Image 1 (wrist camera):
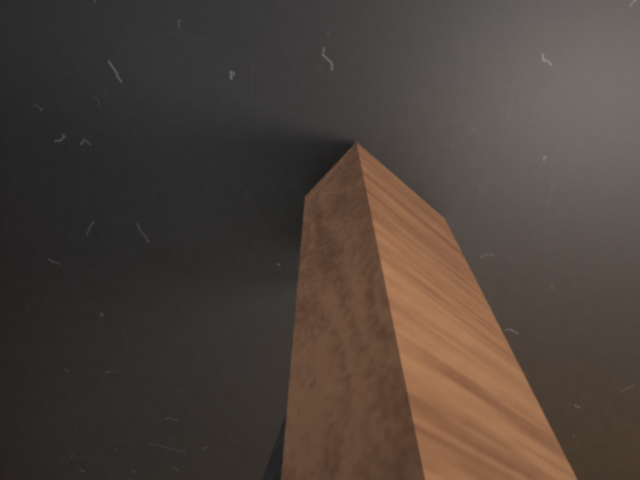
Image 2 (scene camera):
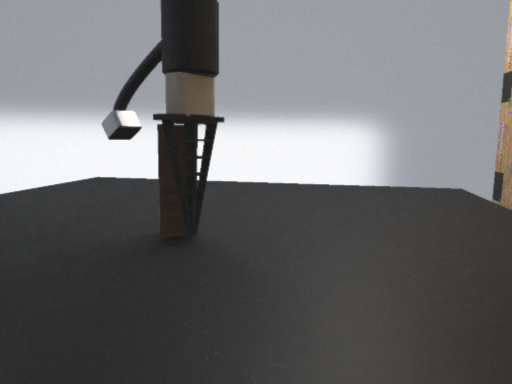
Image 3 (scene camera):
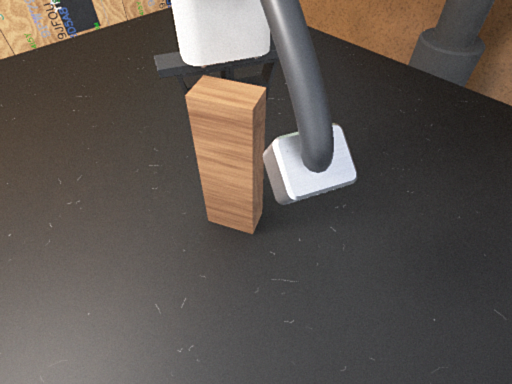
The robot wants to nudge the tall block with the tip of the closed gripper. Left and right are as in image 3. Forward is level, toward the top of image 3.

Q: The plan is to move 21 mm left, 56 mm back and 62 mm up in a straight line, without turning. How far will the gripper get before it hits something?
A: About 3 mm
